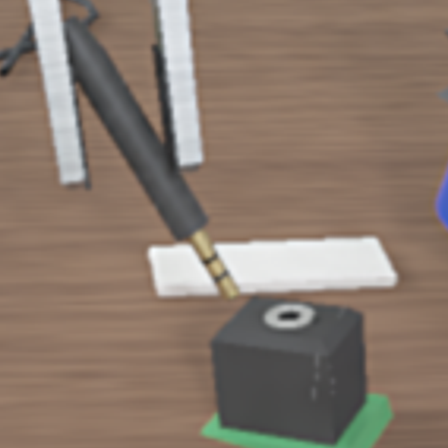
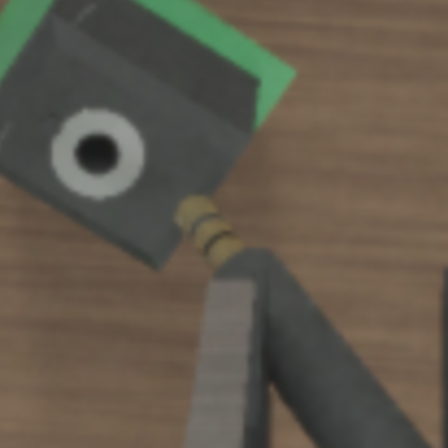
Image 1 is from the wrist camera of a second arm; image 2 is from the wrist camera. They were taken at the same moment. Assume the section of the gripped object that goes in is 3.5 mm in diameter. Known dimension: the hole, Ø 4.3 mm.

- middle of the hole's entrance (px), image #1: (289, 316)
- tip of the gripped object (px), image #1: (233, 295)
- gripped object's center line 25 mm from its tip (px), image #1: (158, 175)
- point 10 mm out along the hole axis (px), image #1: (285, 262)
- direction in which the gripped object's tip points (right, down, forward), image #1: [0.52, 0.77, 0.37]
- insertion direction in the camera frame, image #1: [0.11, 0.86, 0.49]
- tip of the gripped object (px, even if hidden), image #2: (192, 210)
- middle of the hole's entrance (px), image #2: (97, 153)
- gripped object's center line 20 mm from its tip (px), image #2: (274, 318)
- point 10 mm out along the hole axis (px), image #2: (83, 194)
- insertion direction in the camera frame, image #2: [0.00, -0.24, 0.97]
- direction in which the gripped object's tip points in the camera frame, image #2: [-0.41, -0.32, 0.86]
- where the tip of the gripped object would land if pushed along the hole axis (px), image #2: (195, 196)
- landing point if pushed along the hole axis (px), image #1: (234, 313)

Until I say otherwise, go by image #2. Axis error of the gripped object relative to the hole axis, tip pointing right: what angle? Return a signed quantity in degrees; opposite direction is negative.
-24.8

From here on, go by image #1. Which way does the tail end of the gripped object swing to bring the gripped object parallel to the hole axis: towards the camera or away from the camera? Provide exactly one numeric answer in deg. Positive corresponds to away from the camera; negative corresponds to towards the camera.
-3.4

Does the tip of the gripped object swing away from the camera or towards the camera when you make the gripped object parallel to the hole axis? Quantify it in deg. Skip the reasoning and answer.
3.4° away
